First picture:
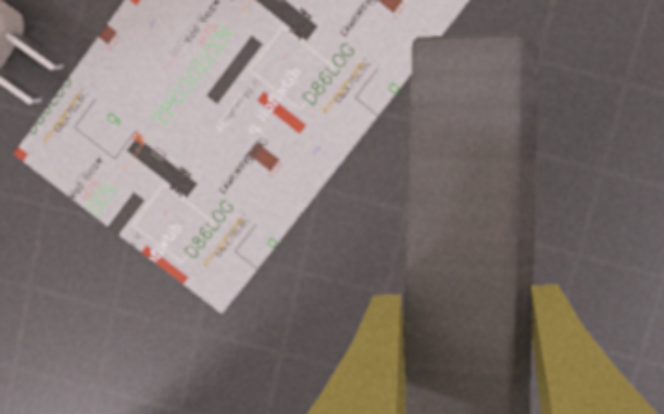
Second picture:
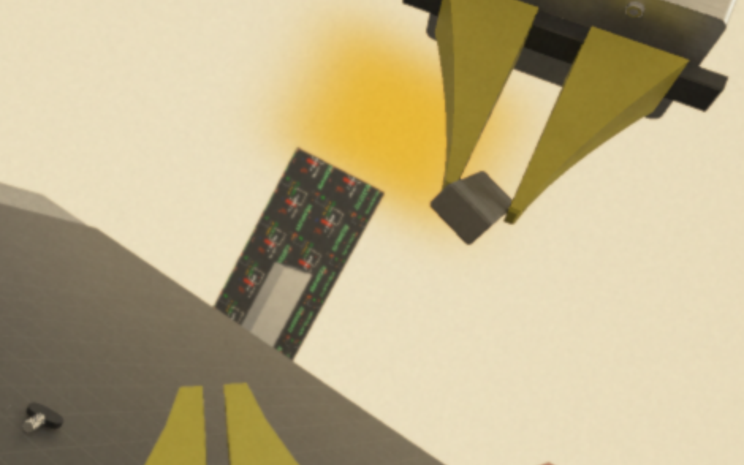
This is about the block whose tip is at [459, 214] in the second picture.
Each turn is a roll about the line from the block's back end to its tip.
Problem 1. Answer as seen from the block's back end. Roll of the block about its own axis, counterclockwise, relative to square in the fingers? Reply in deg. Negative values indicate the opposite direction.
23

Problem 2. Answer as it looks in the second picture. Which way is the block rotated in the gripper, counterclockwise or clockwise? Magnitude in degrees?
clockwise, 23°

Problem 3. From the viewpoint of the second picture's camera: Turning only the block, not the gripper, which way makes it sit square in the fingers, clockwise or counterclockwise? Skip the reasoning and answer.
counterclockwise
